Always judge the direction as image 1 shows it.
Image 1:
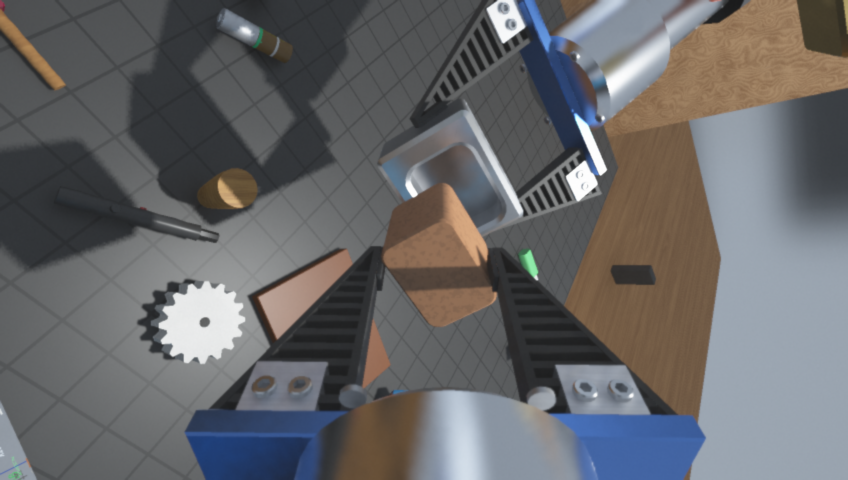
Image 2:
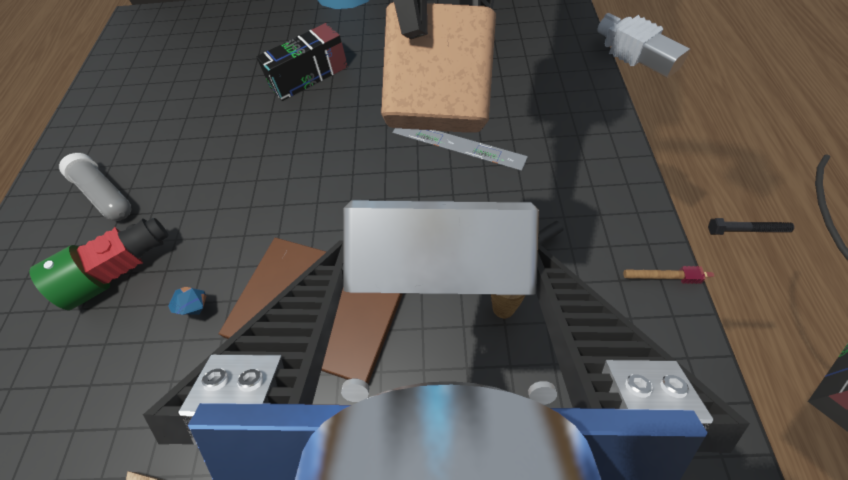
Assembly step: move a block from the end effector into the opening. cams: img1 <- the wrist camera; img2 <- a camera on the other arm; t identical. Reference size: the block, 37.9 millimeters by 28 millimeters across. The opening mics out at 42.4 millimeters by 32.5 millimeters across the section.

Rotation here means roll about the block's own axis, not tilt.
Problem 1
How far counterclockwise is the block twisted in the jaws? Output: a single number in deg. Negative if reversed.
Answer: +31.9
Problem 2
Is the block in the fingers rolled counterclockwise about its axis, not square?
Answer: yes
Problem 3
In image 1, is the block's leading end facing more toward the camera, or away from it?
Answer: away
